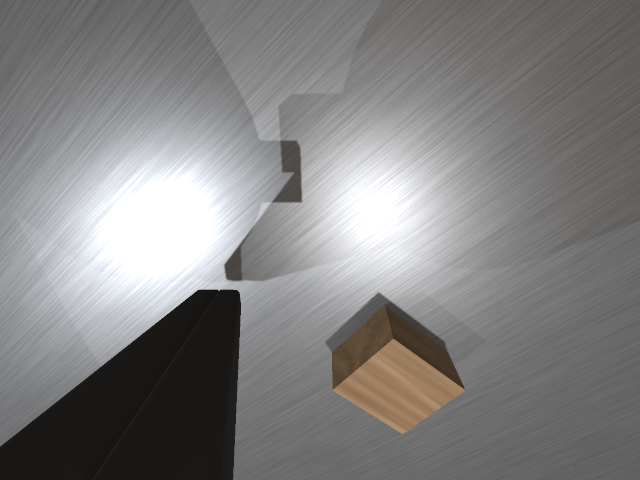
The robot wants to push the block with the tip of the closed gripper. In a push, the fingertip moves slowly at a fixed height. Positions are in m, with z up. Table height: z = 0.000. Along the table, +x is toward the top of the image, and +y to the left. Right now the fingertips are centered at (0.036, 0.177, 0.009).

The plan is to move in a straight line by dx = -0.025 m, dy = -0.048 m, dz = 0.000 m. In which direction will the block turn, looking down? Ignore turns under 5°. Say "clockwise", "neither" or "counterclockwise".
neither

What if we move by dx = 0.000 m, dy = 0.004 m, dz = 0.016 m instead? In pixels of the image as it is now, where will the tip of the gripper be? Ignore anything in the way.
(188, 329)

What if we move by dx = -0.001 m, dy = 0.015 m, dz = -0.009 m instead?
(186, 283)
